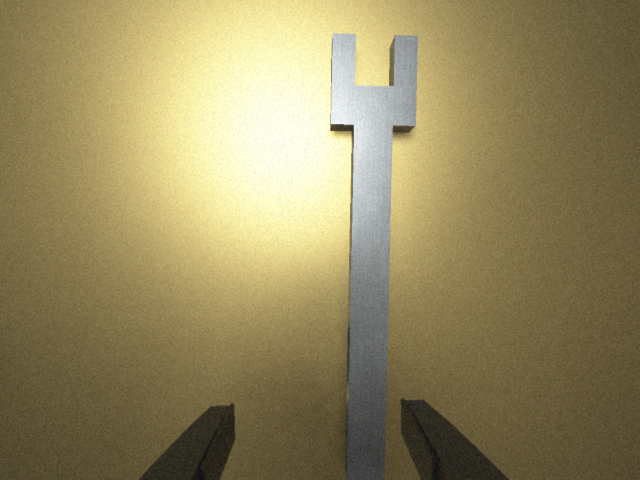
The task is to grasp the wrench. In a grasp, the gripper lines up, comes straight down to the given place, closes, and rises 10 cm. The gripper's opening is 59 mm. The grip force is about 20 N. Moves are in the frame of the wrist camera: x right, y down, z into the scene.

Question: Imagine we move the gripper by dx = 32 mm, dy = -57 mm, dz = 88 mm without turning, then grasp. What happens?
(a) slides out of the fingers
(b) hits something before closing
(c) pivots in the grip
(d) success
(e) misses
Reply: d

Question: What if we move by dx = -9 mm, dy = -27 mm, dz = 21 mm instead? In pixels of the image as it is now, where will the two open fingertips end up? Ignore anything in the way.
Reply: (225, 329) and (367, 325)

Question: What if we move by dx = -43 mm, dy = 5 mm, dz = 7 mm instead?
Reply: (126, 424) and (283, 419)

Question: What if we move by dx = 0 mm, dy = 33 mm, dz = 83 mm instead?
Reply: (270, 402) and (367, 399)

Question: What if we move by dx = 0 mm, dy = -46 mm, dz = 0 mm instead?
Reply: (235, 291) and (401, 287)

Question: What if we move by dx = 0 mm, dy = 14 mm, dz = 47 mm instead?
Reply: (258, 397) and (378, 394)

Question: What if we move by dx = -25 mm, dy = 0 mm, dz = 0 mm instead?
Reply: (165, 421) and (331, 416)
